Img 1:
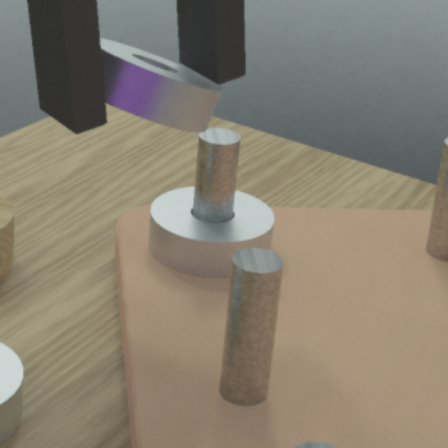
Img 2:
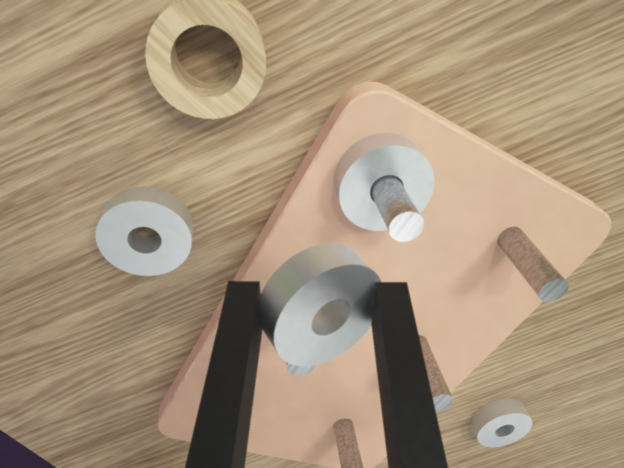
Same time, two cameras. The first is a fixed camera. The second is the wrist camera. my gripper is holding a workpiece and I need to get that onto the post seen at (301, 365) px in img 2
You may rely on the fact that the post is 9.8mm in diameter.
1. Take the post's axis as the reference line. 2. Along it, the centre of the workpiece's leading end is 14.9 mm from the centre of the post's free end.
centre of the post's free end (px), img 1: [258, 260]
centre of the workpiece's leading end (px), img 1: [139, 105]
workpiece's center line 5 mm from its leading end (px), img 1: [148, 83]
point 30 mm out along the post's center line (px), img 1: [274, 112]
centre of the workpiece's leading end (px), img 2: [311, 294]
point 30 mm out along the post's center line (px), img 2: [314, 451]
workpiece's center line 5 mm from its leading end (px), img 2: [321, 306]
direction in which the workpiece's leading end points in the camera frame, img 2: [-0.48, -0.50, 0.72]
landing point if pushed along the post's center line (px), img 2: [304, 257]
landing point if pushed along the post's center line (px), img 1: [135, 170]
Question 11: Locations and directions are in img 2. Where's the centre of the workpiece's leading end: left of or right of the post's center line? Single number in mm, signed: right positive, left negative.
6
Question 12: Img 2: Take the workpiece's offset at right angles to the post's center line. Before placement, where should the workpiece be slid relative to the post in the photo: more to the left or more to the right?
It should be slid more to the left.
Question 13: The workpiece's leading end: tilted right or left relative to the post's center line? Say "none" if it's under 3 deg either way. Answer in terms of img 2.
left
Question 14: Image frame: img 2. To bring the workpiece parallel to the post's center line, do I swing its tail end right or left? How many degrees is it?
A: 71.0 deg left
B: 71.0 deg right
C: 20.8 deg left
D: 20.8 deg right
C
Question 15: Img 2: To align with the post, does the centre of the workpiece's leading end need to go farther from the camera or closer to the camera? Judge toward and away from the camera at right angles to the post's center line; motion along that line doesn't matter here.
farther
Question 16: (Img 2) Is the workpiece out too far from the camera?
No
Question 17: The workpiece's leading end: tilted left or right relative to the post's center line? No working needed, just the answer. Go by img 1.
left
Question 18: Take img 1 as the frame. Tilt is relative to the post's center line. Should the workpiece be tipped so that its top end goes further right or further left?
left
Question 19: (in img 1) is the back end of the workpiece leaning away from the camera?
yes
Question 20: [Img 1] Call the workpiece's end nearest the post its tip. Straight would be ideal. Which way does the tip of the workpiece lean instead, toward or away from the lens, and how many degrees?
Toward the lens, 13.2°
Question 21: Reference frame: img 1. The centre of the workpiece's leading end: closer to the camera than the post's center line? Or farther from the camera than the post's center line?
farther
